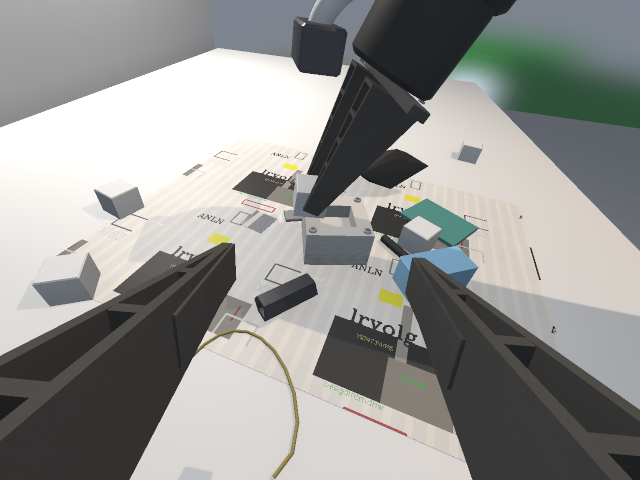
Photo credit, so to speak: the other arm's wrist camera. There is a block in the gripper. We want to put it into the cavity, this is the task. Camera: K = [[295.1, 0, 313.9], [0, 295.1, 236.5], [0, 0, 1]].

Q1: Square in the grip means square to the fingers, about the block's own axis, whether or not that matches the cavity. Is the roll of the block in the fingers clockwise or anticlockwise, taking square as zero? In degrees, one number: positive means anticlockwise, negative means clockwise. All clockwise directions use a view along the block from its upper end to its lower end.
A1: 0
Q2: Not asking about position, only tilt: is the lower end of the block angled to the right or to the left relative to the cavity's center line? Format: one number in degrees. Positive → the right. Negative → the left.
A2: -5
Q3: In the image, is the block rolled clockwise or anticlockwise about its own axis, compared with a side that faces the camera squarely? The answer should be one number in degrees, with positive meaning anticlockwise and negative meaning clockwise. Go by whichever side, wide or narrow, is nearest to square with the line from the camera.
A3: 10
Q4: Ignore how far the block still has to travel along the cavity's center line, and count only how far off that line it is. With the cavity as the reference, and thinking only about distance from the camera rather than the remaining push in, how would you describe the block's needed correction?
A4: Further from the camera
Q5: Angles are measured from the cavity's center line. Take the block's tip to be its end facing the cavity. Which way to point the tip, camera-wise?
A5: Toward the camera.
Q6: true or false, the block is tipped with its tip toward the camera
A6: false
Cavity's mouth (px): (336, 215)
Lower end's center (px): (308, 207)
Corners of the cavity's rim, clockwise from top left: (318, 205), (351, 206), (356, 226), (321, 226)
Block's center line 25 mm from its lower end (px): (312, 184)
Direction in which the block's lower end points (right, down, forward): [-0.17, 0.68, 0.71]
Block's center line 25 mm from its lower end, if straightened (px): (310, 182)
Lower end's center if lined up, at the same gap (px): (337, 209)
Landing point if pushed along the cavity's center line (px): (307, 213)
